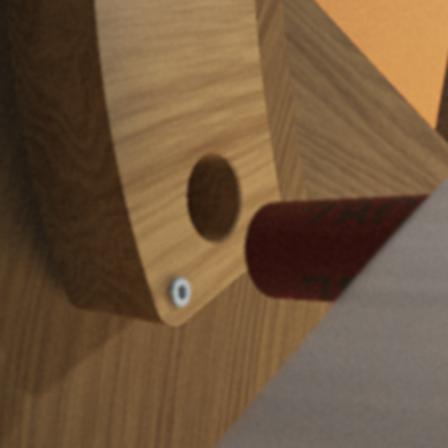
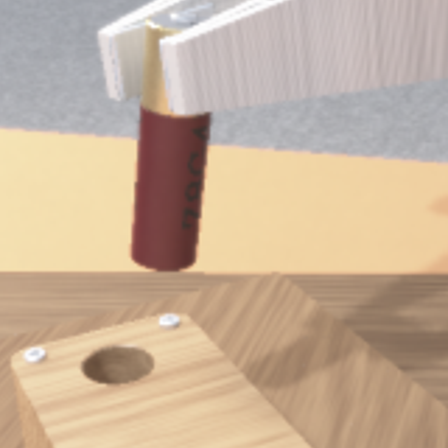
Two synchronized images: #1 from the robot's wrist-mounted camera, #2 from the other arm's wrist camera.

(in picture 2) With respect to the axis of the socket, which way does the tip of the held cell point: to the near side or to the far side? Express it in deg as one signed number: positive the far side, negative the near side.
2
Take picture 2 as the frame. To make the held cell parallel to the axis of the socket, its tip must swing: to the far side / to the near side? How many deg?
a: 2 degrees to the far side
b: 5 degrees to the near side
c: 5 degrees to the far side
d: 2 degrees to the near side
d
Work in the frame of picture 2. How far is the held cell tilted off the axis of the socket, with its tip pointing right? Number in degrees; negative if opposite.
-8
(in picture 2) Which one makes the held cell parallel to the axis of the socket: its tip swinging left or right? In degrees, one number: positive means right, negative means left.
8
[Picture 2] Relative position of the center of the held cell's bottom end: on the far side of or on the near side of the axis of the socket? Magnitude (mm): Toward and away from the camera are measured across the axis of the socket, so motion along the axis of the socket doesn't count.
7.8 mm to the far side
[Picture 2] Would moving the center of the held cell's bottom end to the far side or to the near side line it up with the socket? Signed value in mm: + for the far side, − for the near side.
-7.8
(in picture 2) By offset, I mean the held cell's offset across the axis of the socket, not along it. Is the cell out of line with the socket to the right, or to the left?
right
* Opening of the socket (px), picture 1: [215, 197]
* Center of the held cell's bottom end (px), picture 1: [275, 250]
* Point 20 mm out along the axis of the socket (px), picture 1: [307, 196]
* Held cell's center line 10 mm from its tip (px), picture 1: [328, 250]
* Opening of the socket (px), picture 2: [118, 363]
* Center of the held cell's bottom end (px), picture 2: [163, 257]
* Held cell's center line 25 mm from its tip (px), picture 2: [172, 147]
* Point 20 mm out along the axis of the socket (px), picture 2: [110, 281]
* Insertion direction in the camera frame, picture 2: [0.07, 0.88, 0.47]
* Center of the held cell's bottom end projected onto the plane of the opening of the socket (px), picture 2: [169, 341]
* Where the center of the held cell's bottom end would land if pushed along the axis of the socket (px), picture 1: [175, 245]
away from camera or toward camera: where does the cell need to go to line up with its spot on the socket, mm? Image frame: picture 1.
away from camera, 11.2 mm
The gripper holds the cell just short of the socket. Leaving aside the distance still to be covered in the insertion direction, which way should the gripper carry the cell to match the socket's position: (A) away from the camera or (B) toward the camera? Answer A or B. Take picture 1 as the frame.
A
